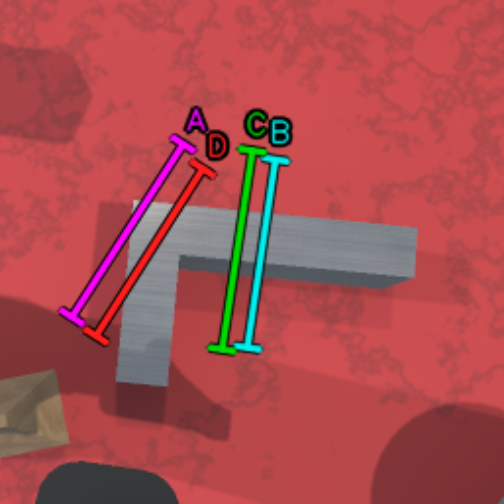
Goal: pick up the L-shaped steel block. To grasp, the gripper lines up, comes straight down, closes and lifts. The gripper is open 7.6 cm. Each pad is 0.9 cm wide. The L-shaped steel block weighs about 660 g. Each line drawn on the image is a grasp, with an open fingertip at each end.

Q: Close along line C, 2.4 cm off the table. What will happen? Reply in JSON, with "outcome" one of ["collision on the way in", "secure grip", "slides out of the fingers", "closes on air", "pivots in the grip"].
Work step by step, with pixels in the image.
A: Open fingertips: (222, 349) and (252, 150)
Way in: clear.
The fingers overlap it by 0.6 cm from their tips.
Width at the pads: 1.8 cm
Once gripped, the pads press on it head-on.
Weight: about 660 g
Center of mass: (227, 270), 1.1 cm horizontally from the middle of where it's gripped
The pads can hold that.
Answer: {"outcome": "secure grip"}
